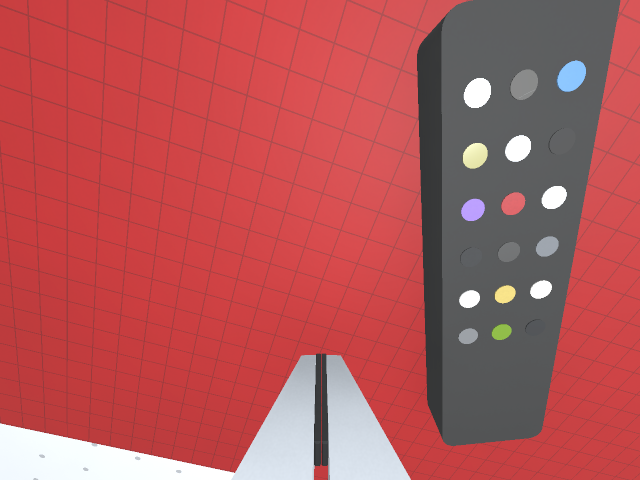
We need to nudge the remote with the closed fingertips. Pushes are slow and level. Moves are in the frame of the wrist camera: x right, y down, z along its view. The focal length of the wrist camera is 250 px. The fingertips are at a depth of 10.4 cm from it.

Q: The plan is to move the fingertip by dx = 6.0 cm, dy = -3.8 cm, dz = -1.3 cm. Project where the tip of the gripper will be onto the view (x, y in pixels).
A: (486, 277)

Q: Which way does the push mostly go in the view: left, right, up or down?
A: right

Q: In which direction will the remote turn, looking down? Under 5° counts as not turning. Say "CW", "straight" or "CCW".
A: straight
